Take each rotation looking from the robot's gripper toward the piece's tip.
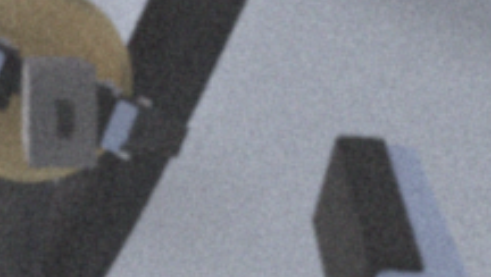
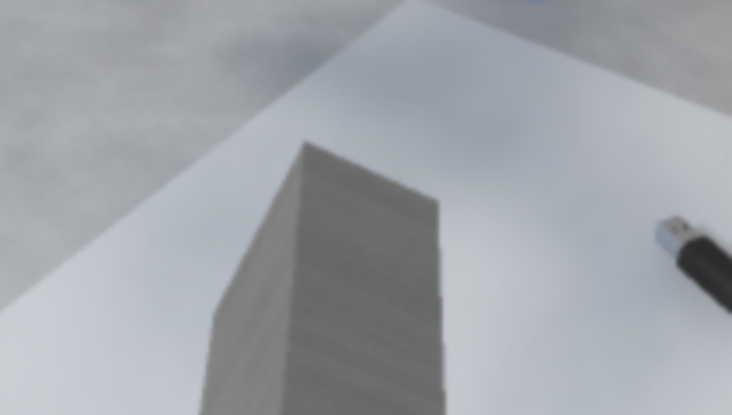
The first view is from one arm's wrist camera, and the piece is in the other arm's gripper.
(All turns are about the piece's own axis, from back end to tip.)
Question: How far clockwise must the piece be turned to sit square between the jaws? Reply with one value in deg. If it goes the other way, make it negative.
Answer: -22.2
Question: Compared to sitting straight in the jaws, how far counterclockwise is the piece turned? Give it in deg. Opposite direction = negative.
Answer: -22.2
